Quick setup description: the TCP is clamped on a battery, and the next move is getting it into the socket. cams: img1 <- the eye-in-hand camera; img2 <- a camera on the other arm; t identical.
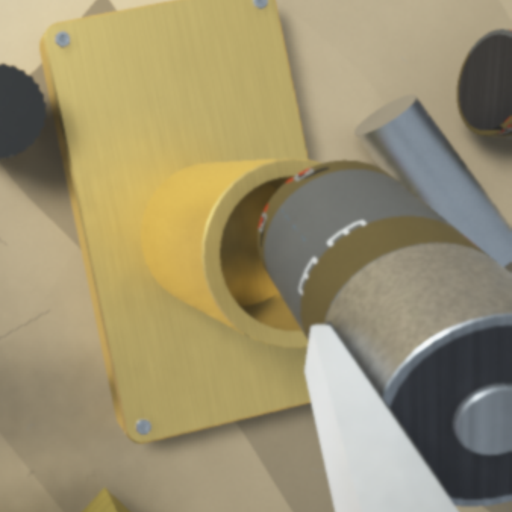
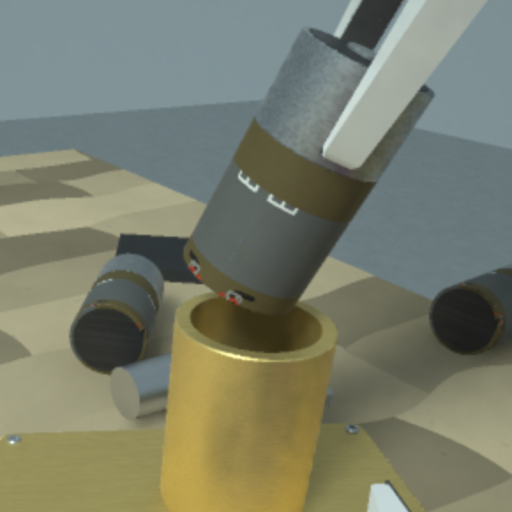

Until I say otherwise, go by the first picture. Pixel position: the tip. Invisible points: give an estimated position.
[334, 231]
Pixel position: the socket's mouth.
[295, 253]
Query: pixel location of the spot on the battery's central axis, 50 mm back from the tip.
[453, 370]
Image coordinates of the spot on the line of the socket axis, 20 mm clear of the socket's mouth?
[338, 263]
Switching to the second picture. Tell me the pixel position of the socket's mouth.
[255, 321]
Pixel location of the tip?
[238, 277]
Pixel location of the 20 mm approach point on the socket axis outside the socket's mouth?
[265, 251]
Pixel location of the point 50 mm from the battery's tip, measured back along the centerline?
[341, 104]
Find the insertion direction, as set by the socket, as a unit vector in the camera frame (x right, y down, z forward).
[-0.03, 0.89, 0.45]
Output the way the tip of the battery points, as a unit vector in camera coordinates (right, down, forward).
[-0.38, 0.76, 0.53]
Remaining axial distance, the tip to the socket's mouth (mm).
11 mm
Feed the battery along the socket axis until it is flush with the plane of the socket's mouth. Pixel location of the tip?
[233, 314]
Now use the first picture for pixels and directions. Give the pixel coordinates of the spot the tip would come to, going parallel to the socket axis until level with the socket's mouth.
[310, 228]
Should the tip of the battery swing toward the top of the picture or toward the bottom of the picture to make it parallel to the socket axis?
Down
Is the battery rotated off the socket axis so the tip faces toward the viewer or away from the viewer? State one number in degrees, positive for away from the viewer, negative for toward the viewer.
1
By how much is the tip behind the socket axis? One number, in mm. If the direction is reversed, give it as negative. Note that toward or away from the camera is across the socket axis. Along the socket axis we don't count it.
3
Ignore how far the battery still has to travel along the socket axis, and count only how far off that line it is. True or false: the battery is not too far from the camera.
False
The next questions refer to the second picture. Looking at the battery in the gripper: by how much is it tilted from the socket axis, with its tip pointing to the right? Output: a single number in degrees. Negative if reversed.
-22
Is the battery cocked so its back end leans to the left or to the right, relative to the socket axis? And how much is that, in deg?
Right, 22°
